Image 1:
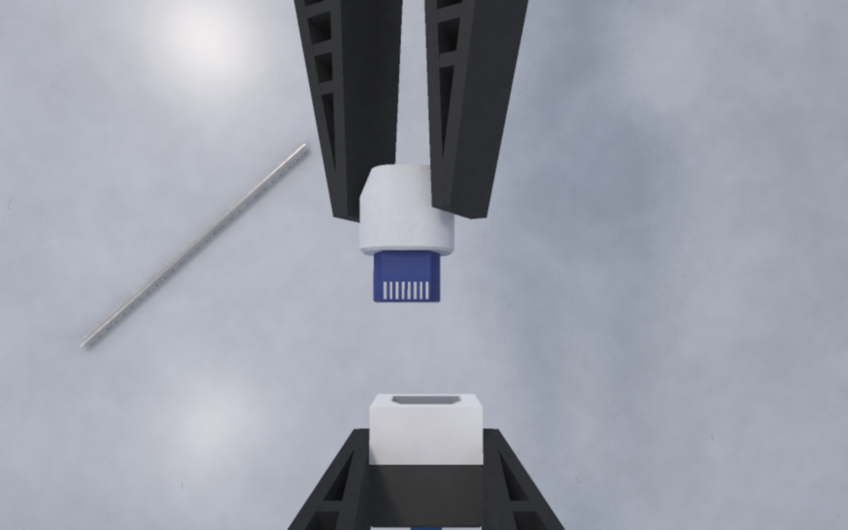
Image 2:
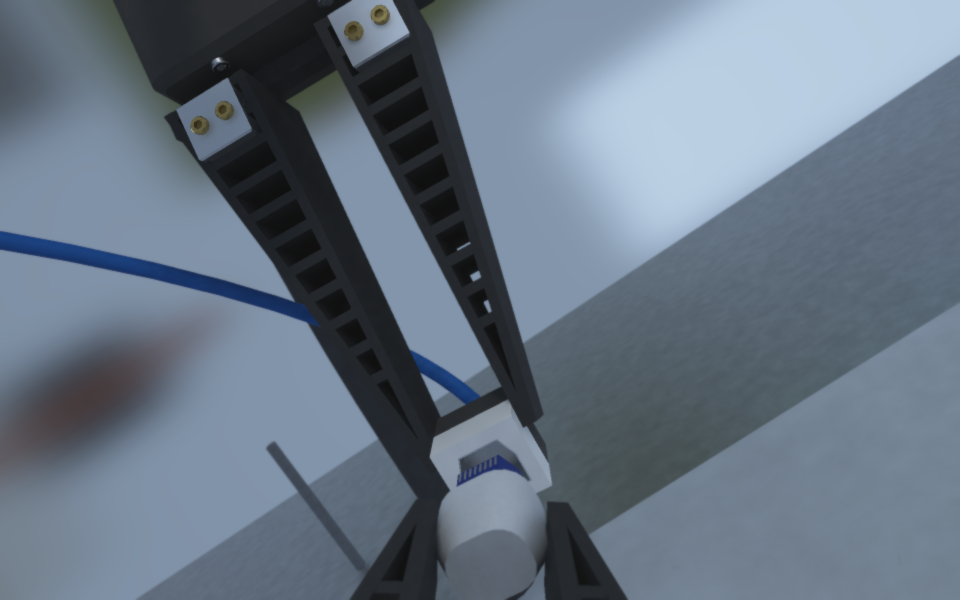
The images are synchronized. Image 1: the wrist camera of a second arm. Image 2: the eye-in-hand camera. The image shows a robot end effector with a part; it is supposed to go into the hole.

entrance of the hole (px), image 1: [426, 400]
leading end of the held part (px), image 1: [407, 302]
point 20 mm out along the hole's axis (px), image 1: [426, 309]
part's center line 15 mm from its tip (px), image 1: [407, 232]
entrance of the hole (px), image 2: [491, 471]
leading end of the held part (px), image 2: [492, 487]
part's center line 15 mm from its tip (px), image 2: [491, 526]
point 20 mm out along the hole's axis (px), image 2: [490, 515]
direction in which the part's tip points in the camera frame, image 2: [0.02, -0.24, 0.97]
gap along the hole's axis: 21.4 mm
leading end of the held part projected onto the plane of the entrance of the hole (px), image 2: [492, 443]
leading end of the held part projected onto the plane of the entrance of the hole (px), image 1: [406, 404]
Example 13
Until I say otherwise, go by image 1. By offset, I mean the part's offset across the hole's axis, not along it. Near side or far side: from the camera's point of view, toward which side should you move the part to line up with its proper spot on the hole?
Far side
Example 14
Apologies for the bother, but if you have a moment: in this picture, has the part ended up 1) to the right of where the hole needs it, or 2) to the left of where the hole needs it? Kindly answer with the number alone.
2
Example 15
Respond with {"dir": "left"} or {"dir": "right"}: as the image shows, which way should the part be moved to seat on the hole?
{"dir": "right"}
